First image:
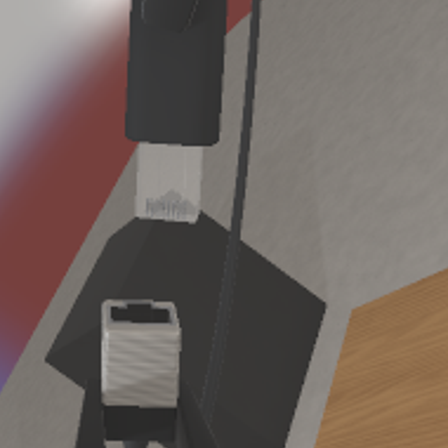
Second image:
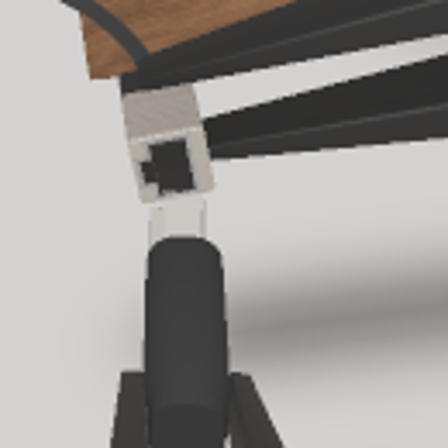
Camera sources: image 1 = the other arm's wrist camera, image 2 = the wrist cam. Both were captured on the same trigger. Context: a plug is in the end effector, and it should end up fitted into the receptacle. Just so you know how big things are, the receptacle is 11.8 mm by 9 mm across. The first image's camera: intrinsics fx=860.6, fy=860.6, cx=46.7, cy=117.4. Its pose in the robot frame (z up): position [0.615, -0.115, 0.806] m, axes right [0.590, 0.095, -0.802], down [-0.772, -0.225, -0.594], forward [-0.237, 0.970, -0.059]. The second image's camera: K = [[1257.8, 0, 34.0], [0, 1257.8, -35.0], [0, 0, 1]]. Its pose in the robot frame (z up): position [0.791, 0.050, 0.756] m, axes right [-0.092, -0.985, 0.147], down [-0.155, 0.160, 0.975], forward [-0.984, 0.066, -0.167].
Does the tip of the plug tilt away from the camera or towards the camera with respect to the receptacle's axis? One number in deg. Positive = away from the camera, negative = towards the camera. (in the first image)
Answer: -6
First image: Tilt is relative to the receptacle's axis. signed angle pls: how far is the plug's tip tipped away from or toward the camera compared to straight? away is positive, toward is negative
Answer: -6°
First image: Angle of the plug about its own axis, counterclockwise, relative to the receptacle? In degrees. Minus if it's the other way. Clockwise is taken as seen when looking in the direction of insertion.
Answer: -13
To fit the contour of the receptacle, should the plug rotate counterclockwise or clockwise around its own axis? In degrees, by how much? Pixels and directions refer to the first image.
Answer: counterclockwise, 13 degrees
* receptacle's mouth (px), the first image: (140, 315)
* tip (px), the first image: (167, 216)
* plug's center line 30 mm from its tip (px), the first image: (175, 62)
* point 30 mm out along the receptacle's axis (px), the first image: (146, 171)
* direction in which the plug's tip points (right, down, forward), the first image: [-0.03, 0.99, 0.13]
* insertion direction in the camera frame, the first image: [-0.01, 0.97, 0.23]
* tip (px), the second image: (182, 219)
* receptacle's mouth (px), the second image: (172, 167)
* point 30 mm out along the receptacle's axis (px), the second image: (192, 275)
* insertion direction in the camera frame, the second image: [-0.01, -0.44, 0.90]
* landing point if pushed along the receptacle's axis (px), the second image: (168, 147)
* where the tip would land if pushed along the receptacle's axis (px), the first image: (162, 316)
